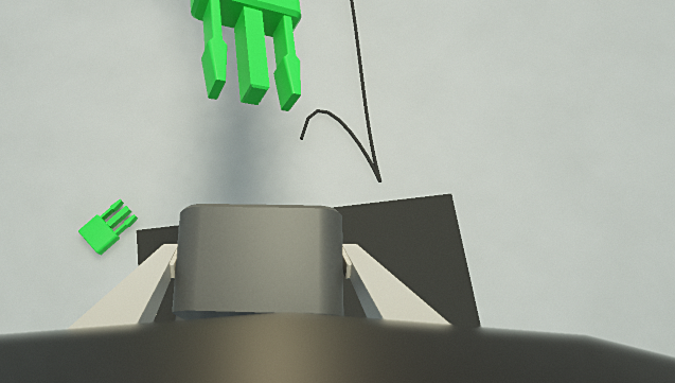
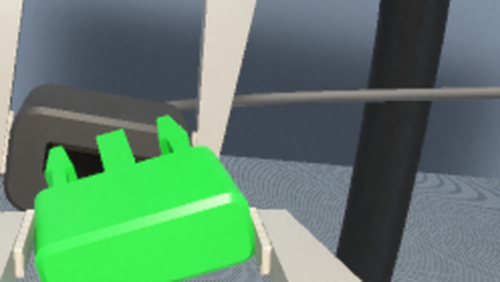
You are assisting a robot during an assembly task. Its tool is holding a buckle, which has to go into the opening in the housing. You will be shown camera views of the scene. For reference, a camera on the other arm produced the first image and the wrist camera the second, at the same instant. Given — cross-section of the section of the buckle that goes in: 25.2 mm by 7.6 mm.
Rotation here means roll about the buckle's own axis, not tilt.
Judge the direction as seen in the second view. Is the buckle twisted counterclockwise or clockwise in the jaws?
counterclockwise

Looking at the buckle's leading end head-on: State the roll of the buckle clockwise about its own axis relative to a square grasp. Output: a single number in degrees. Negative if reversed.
14.1
